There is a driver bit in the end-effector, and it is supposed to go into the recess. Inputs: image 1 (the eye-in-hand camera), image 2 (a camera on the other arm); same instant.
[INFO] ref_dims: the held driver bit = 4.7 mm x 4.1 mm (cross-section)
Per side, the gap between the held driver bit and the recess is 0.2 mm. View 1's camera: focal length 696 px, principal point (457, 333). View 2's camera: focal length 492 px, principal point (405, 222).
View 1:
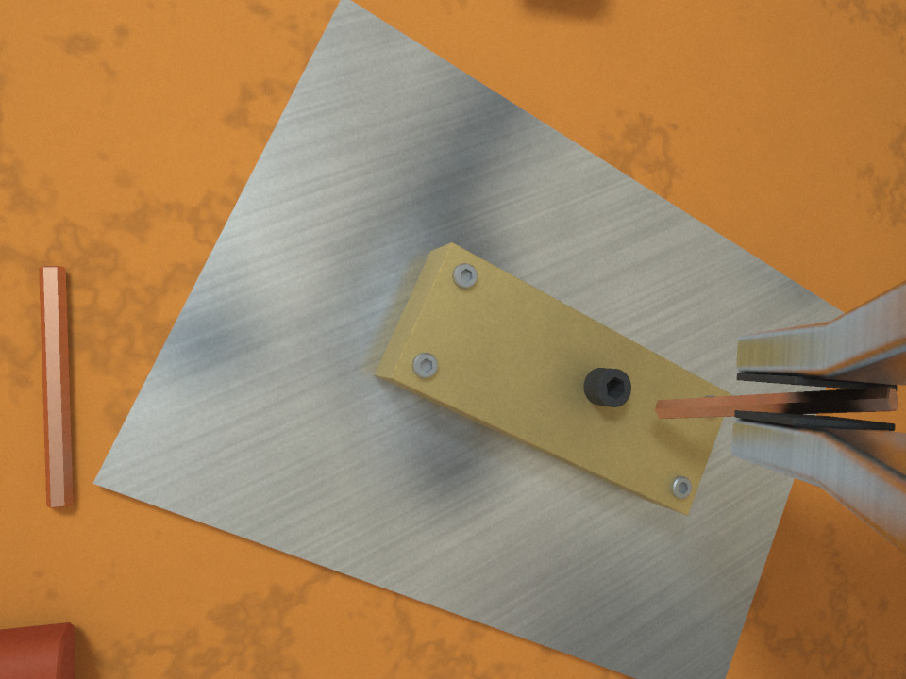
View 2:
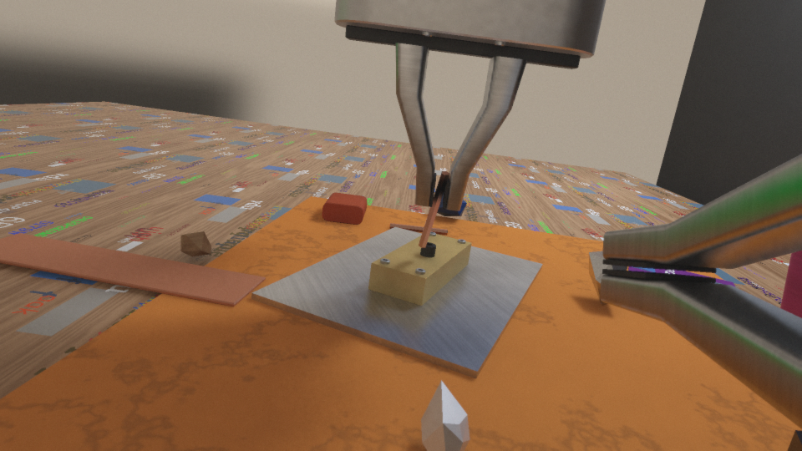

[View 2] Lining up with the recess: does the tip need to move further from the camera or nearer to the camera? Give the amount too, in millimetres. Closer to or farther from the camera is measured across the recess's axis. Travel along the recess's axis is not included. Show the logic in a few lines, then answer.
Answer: View 2: tip at (421, 245), recess at (429, 244)
View 1: tip at (660, 409), recess at (615, 388)
Let g be the gap along the axis, d the offset away from view 2's camera, and s the offset to the right in view 2
s ≈ -3.9 mm
In view 2 it looks -1.5 mm out along the axis: 0.95 g + 0.3 d = -1.5
In view 1 it looks 10.3 mm out along the axis: 0.54 g - 0.84 d - 0.02 s = 10.3
Solving: g = 1.9 mm, d = -11.0 mm
=> further, 11.0 mm
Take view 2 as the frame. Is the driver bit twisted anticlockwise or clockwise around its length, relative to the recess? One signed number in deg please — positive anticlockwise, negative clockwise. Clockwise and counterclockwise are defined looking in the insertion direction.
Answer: 20
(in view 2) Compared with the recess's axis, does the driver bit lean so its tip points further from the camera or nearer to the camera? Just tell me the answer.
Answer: further
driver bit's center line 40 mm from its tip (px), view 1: (844, 401)
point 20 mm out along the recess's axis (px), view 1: (671, 394)
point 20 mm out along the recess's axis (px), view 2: (433, 211)
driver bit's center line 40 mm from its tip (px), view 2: (441, 186)
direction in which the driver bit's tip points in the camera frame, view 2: [-0.24, 0.81, 0.54]
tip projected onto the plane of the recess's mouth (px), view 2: (421, 248)
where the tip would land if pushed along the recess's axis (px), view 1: (655, 408)
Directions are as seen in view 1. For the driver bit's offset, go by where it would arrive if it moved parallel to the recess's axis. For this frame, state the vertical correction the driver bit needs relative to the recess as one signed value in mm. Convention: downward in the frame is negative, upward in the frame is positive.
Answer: +3.5 mm
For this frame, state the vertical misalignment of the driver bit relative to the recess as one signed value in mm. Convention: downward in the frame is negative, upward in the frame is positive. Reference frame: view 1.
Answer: -3.5 mm
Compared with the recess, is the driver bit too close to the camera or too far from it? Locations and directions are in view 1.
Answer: Too far
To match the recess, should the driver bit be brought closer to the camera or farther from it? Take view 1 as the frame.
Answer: Closer
